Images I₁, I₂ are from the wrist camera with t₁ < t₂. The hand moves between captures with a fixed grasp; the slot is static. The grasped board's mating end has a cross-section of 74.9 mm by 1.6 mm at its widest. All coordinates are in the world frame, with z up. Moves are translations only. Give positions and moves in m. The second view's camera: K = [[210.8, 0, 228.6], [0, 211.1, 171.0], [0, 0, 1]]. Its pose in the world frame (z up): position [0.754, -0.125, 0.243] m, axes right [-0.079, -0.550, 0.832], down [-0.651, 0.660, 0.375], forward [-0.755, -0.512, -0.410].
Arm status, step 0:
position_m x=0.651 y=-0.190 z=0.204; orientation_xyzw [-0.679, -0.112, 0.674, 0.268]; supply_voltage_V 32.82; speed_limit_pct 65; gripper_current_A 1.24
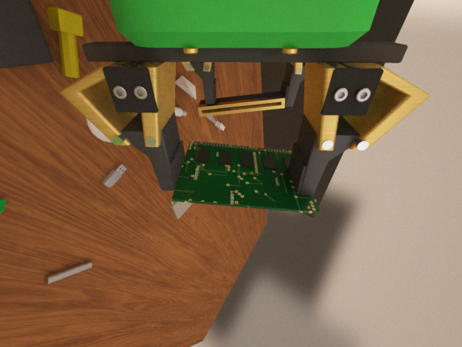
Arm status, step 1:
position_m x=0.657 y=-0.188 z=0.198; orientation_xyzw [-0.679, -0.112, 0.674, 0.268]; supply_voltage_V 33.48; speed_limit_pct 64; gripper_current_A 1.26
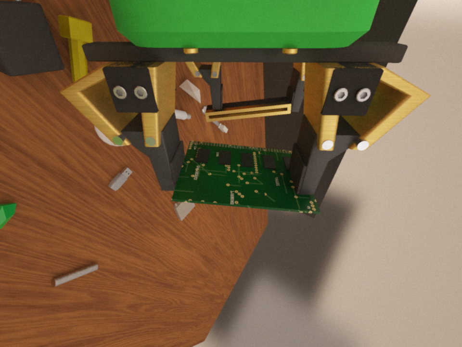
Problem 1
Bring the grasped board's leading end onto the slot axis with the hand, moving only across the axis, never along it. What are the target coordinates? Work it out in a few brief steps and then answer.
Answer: Now at x=0.657 y=-0.188 z=0.198
Move by x=-0.003 y=-0.003 z=0.006
x: 0.657 - 0.003 = 0.654
y: -0.188 - 0.003 = -0.191
z: 0.198 + 0.006 = 0.204
Answer: x=0.654 y=-0.191 z=0.204

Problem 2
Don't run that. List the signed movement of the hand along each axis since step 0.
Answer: x=0.006 y=0.002 z=-0.006
